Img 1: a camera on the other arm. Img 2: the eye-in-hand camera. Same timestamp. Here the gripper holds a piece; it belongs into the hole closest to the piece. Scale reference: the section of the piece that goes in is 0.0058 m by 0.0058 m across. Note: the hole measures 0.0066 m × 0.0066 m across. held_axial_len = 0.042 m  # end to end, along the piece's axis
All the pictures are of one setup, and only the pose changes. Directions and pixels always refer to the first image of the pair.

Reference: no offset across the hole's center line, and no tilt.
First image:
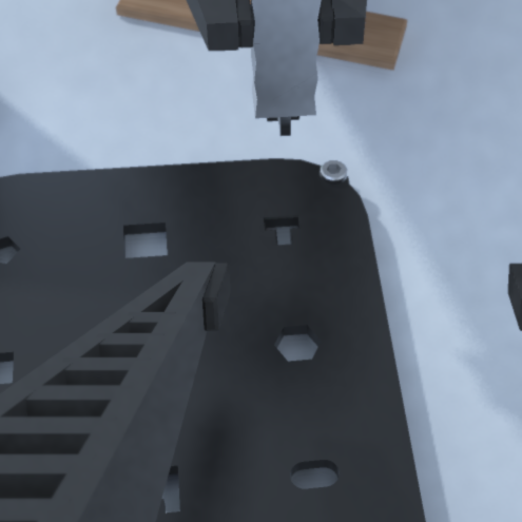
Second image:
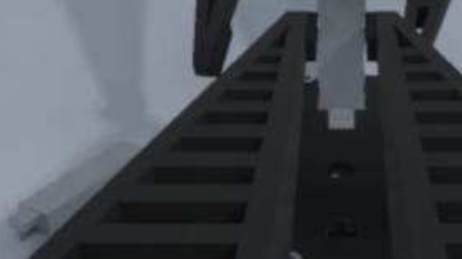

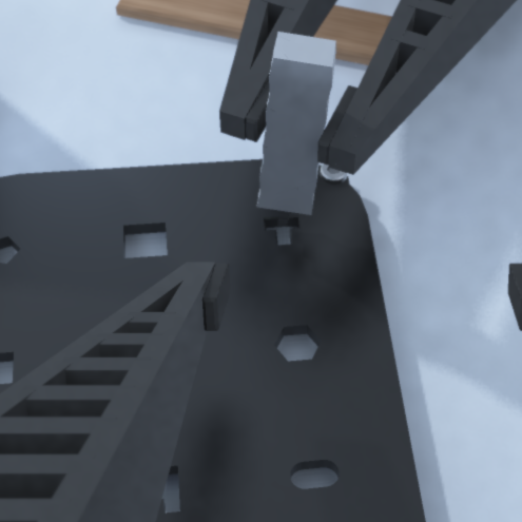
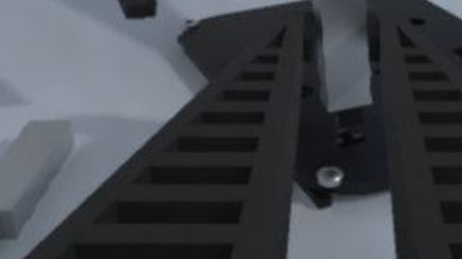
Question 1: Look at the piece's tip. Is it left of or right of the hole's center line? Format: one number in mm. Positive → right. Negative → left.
0.1
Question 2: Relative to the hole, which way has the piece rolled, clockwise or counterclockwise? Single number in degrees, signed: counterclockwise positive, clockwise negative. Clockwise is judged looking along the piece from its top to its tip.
-12
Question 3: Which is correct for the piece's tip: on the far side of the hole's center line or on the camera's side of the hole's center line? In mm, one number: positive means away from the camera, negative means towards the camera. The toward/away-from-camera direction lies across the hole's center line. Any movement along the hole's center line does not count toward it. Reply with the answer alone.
0.0

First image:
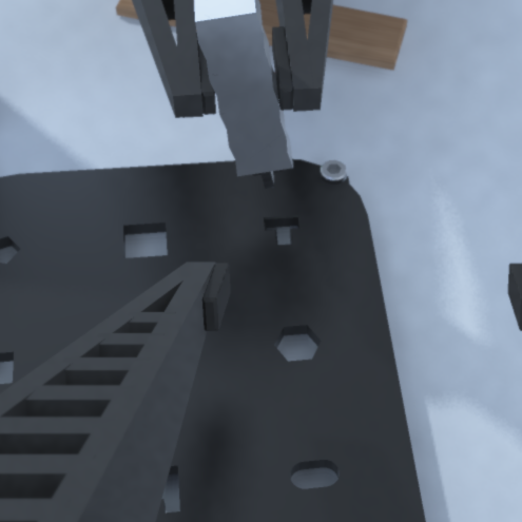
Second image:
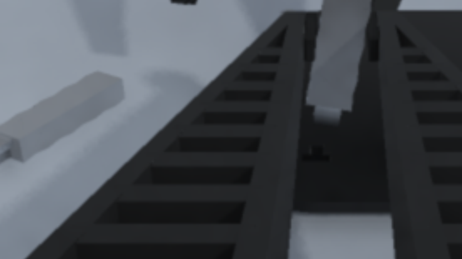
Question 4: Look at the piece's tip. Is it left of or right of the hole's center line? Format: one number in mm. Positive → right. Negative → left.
-2.7
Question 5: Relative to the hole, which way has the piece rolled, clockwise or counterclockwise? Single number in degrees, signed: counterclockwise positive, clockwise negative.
-1
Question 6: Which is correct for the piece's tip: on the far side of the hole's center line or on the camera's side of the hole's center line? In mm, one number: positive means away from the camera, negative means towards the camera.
3.6

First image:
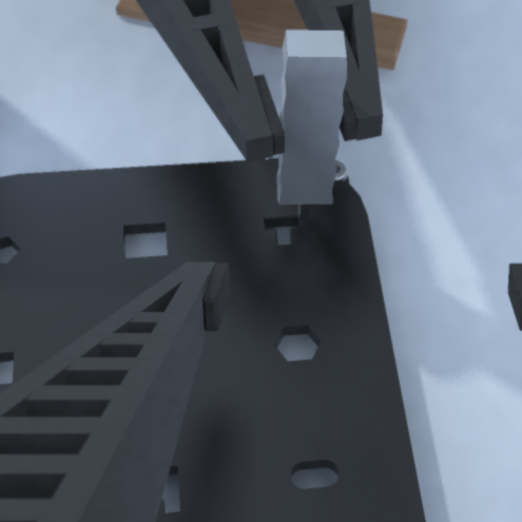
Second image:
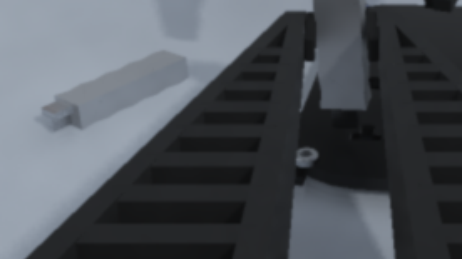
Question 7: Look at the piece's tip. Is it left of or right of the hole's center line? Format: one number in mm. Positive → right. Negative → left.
3.8
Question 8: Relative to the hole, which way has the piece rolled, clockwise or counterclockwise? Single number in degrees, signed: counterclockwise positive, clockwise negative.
-3
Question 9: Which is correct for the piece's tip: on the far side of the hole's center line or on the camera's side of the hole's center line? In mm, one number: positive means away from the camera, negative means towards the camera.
2.7
